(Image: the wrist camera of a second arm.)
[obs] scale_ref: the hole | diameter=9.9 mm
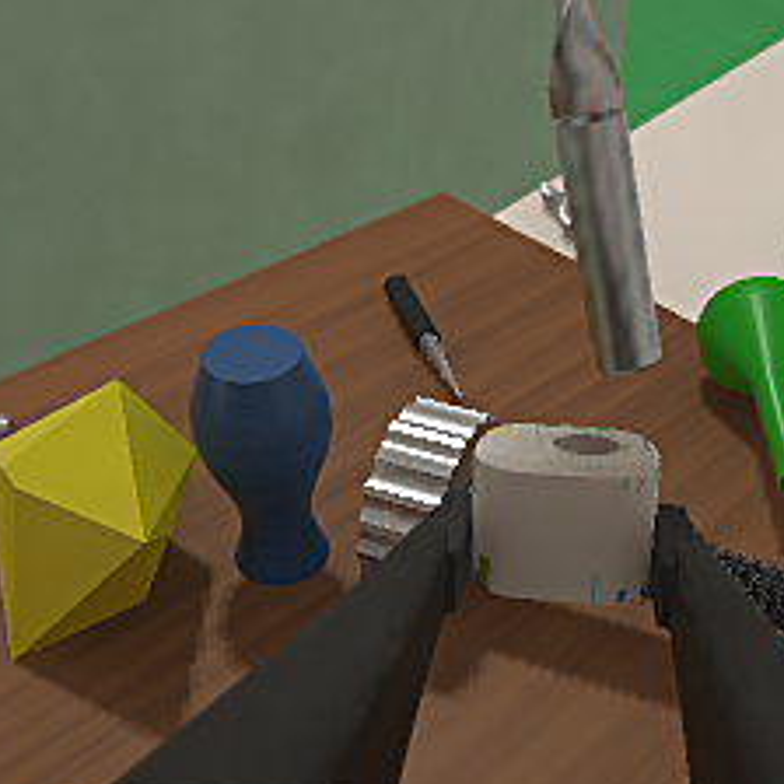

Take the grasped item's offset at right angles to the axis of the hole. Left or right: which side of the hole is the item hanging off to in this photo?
right
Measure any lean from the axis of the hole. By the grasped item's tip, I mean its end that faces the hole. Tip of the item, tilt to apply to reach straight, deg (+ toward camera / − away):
4.7°
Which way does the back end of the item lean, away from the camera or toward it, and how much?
Toward the camera, 4.7 degrees.
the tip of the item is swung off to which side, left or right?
right
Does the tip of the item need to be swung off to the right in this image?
No.
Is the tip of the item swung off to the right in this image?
Yes.
